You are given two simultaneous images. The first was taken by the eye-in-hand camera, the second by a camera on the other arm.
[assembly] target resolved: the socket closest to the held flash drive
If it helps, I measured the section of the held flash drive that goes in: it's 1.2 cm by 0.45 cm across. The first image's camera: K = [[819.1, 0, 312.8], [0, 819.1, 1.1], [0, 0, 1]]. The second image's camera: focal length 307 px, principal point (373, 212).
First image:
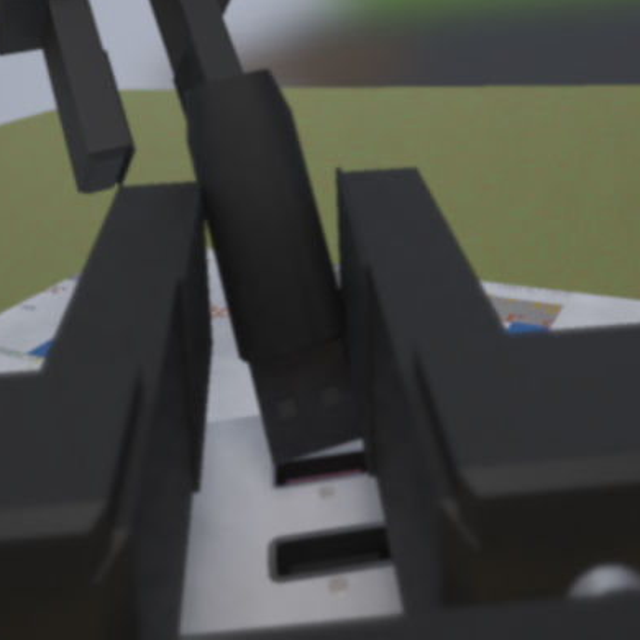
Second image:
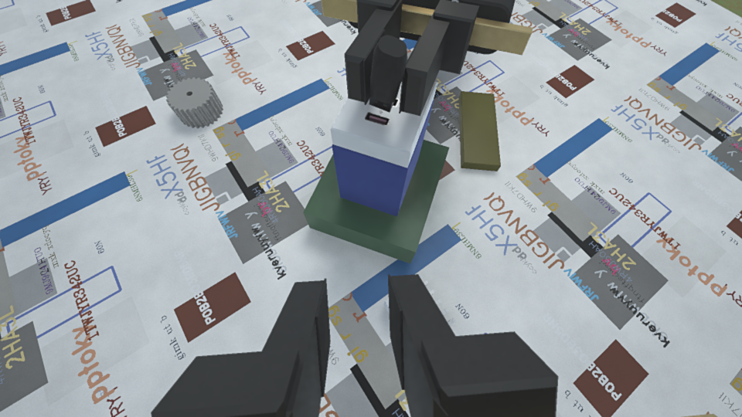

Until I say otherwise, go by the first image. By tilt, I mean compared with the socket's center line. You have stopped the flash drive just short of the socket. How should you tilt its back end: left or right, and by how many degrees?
Right, 8°

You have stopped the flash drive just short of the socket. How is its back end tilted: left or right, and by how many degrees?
Left, 8°

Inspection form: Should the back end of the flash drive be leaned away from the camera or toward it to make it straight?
The back end should be leaned 14° toward the camera.

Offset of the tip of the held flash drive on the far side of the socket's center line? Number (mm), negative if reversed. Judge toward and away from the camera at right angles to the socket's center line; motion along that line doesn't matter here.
-4.6

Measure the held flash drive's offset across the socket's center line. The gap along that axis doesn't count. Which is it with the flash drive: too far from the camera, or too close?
Too close to the camera, 4.6 mm.
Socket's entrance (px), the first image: (323, 467)
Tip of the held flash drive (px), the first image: (320, 445)
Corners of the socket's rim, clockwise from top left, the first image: (274, 463), (368, 449), (373, 472), (275, 487)
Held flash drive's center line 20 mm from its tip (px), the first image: (278, 280)
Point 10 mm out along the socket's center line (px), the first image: (314, 392)
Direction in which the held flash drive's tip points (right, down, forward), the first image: [0.26, 0.95, -0.17]
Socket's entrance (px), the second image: (377, 118)
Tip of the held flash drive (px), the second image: (380, 105)
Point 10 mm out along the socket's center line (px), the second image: (378, 105)
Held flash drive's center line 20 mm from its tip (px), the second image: (385, 84)
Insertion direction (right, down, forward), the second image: [-0.02, 0.42, 0.91]
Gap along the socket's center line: 5.8 mm
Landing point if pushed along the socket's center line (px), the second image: (380, 112)
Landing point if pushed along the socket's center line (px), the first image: (325, 491)

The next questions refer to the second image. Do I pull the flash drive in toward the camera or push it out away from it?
Pull it in toward the camera, 4.4 mm.

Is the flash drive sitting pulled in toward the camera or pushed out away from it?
Pushed out away from the camera, 4.4 mm.
